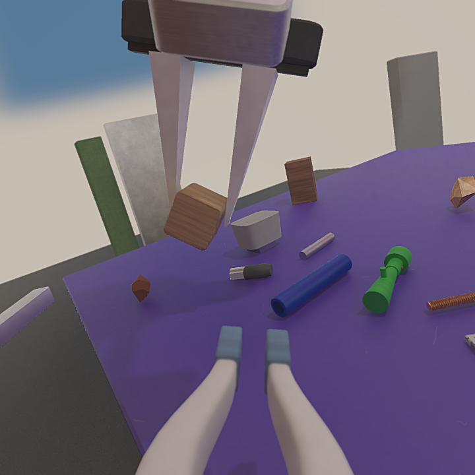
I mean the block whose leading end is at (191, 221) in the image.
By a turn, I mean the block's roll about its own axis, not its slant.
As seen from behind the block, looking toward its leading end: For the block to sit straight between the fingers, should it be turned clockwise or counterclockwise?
clockwise
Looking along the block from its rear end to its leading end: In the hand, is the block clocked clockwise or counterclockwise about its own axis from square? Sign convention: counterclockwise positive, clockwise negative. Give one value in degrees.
15
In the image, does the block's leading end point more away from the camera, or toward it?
toward
